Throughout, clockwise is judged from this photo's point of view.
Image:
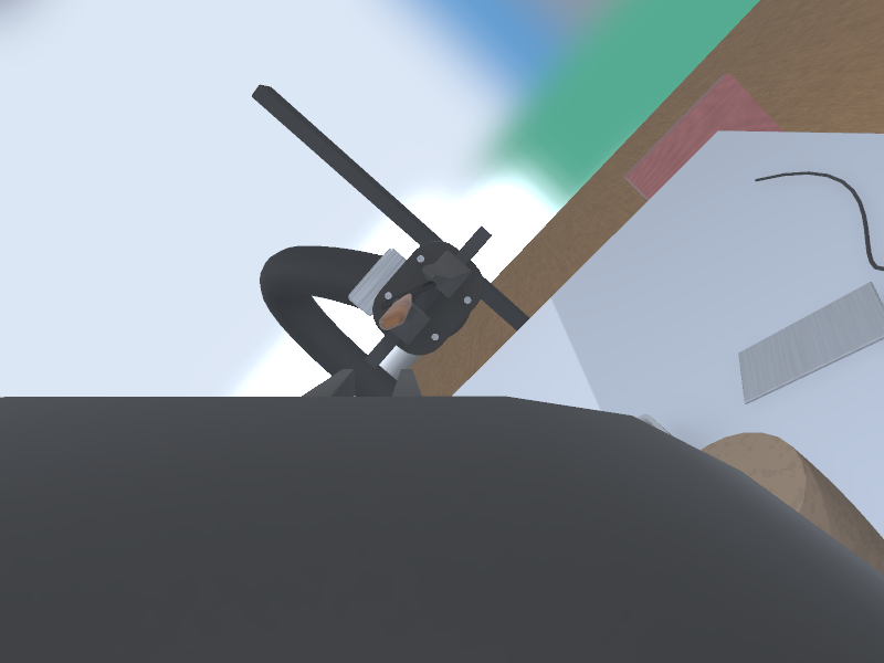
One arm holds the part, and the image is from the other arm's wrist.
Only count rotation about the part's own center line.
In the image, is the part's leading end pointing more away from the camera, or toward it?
Toward
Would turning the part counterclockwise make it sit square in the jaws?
Yes
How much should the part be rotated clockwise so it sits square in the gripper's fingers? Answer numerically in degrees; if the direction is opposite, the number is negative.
-25
